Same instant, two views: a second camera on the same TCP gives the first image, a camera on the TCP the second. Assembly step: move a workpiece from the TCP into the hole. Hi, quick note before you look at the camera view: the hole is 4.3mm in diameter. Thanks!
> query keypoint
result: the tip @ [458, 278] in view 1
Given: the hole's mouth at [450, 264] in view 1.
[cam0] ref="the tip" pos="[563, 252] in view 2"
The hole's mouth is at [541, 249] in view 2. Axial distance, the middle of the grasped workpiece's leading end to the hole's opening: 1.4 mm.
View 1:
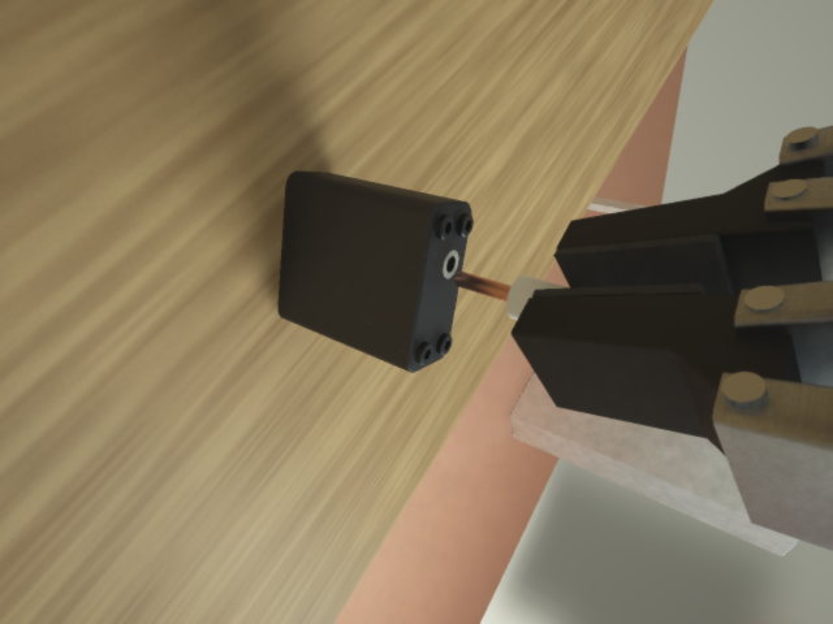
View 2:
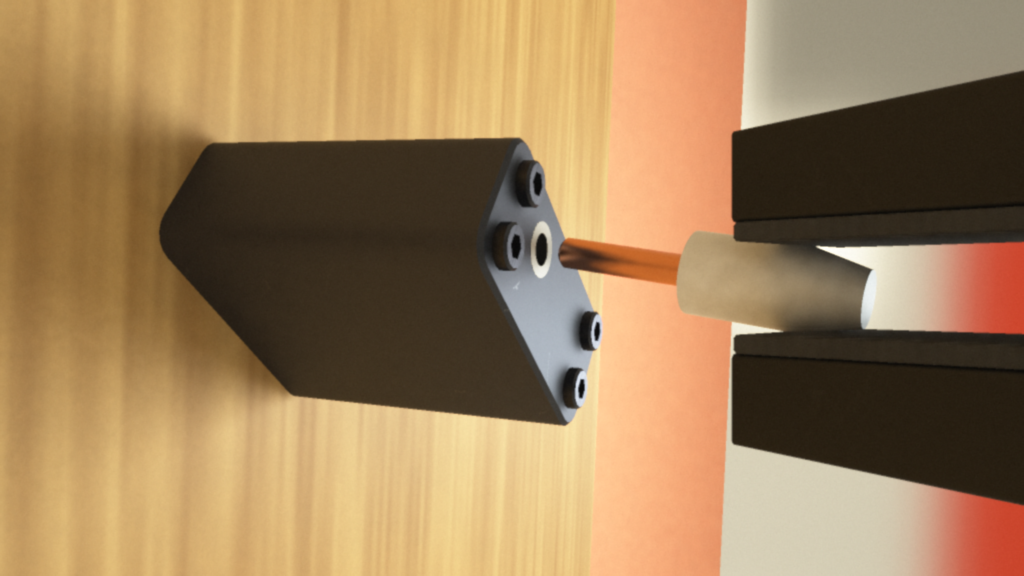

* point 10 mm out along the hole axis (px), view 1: [487, 274]
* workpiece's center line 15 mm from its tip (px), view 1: [508, 293]
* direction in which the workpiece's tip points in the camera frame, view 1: [-0.72, -0.28, 0.63]
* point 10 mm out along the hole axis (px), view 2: [616, 252]
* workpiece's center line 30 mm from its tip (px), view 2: [791, 287]
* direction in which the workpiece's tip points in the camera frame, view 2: [-0.85, -0.15, 0.51]
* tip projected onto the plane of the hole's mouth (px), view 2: [553, 251]
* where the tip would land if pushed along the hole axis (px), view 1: [453, 277]
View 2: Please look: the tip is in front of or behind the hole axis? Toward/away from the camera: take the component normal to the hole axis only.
behind
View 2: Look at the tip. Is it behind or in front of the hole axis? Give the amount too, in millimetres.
behind, 4 mm
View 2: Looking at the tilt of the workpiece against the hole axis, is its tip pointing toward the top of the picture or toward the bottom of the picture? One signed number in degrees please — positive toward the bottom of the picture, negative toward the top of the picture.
-6
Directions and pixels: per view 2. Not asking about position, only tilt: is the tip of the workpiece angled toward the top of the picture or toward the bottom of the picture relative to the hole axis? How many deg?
up, 6°
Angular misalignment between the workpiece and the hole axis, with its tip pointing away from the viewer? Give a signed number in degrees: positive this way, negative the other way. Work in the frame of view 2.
8
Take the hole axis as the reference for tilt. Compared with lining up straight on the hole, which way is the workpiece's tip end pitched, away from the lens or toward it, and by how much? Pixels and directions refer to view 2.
Away from the lens, 8°
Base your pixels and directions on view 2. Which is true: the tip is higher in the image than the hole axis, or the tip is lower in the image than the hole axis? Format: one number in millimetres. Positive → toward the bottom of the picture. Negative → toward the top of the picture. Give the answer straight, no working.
0
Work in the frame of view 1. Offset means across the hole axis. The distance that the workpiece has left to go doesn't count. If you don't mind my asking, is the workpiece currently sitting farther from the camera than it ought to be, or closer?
farther
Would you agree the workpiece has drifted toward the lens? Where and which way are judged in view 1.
No
